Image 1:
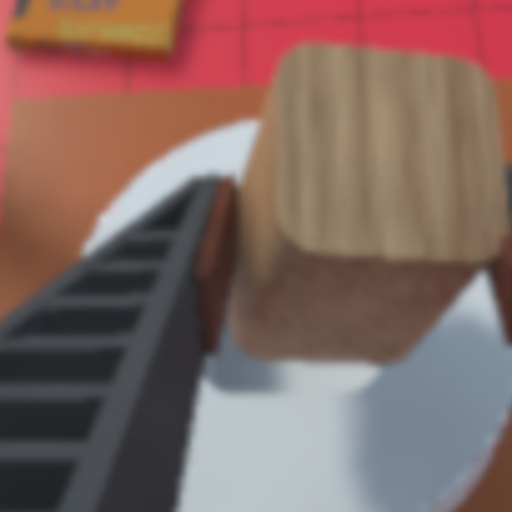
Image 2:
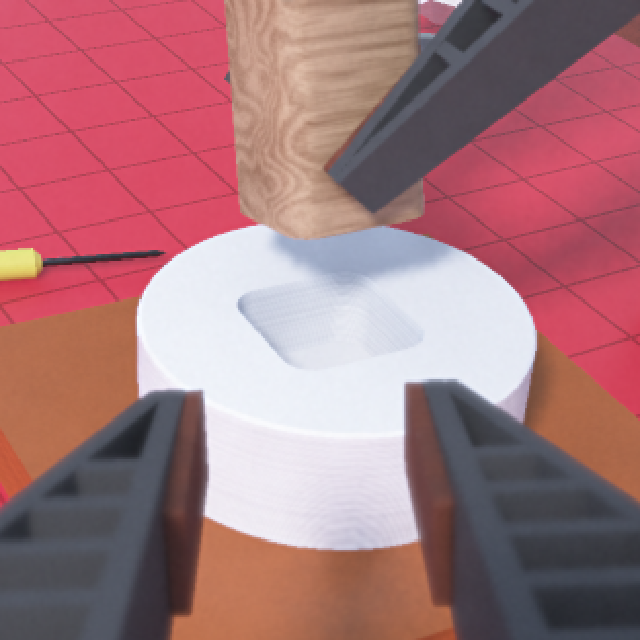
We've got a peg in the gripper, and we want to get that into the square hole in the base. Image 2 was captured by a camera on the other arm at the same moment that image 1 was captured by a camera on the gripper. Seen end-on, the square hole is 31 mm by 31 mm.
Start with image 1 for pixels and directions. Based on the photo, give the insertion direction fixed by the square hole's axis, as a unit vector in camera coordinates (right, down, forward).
[0.00, 0.39, 0.92]

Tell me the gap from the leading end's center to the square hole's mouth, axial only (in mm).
20.3 mm

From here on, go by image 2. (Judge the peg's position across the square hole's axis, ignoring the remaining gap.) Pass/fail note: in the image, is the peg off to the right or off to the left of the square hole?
Off to the left

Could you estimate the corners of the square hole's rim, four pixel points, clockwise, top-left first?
(226, 296), (358, 267), (435, 341), (297, 376)

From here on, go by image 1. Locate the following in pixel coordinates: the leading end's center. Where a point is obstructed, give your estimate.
(323, 273)

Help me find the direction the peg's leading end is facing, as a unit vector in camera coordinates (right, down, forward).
[-0.25, 0.38, 0.89]

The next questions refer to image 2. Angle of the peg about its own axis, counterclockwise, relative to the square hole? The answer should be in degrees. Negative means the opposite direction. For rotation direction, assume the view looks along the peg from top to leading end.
0

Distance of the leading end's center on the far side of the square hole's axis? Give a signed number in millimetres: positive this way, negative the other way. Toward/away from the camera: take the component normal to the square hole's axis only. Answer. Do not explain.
6.7

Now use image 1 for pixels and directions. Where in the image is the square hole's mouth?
(290, 306)

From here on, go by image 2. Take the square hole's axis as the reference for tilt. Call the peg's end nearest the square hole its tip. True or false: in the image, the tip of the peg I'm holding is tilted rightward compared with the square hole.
True

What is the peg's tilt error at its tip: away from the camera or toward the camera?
The tip is off by 12° toward the camera.

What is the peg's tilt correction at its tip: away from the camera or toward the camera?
The tip needs 12° away from the camera.

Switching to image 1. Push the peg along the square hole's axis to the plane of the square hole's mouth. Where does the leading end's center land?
(328, 318)

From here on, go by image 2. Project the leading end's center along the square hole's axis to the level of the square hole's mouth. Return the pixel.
(324, 300)

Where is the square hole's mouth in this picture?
(329, 318)

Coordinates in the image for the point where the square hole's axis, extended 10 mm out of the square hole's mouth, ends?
(332, 275)

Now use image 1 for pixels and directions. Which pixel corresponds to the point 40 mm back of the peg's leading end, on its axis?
(387, 157)

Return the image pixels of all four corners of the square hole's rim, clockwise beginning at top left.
(202, 228), (376, 221), (383, 389), (200, 396)

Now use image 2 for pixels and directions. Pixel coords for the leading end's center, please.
(330, 211)

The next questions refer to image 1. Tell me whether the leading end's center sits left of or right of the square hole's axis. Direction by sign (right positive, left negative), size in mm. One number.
6.1

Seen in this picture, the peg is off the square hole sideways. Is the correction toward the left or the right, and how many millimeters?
Toward the left, 6.1 mm

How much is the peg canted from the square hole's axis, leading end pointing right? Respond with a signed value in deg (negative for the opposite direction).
-14

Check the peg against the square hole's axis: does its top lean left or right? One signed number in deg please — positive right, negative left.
14
